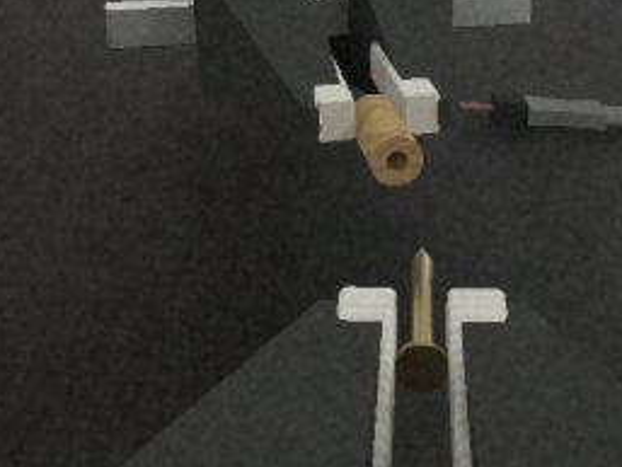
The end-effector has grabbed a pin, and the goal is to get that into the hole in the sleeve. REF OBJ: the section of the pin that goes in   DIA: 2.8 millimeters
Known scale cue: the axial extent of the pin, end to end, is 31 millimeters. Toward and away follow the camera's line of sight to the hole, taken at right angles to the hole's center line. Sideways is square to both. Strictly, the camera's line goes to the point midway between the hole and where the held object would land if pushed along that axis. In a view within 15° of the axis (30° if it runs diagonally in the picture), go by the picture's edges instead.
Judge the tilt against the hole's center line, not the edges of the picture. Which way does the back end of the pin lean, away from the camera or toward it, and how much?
Toward the camera, 8 degrees.
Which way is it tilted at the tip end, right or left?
right
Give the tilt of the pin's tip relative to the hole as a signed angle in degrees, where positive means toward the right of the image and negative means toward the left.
+12°
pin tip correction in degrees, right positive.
-12
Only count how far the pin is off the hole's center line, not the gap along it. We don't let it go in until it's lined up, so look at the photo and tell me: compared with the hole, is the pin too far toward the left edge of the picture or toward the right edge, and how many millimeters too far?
Toward the left edge, 3.0 mm
